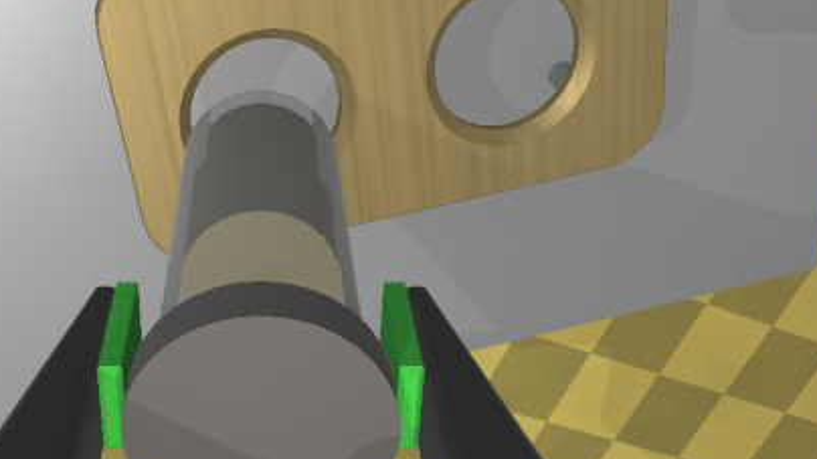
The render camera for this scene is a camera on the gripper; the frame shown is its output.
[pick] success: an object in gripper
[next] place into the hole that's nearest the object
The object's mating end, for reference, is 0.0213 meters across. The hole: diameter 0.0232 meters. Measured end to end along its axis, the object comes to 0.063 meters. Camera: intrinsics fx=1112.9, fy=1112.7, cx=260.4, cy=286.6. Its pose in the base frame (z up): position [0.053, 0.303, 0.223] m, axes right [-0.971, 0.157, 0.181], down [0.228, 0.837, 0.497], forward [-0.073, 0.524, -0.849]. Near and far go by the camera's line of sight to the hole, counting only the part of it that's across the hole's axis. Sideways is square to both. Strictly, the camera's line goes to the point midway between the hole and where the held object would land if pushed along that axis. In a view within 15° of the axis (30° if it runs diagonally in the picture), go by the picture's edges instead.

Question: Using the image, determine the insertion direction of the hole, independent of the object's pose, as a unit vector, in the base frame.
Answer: [0.00, 0.00, -1.00]
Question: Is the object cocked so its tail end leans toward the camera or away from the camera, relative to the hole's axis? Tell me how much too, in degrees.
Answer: Toward, 5°
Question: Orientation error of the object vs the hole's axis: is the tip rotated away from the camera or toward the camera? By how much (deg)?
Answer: Away, 5°
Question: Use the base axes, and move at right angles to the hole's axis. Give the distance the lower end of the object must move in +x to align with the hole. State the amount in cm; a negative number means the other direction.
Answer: -0.37
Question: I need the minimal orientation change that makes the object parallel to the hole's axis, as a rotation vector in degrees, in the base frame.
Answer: [-2, -10, 0]
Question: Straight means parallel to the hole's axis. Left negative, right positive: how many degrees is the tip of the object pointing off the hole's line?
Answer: 9°
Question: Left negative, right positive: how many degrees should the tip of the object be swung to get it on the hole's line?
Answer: -9°
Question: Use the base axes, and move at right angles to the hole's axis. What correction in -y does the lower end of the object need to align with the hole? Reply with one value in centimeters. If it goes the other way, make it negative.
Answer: 0.05
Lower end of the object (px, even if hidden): [260, 159]
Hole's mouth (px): [269, 117]
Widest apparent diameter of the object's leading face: 136 px
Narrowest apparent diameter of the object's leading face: 125 px
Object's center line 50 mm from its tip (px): [260, 356]
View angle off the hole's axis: 24°
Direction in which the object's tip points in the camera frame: [0.00, -0.50, 0.87]
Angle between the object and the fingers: 0°
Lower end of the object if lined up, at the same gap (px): [285, 150]
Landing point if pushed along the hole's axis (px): [245, 126]
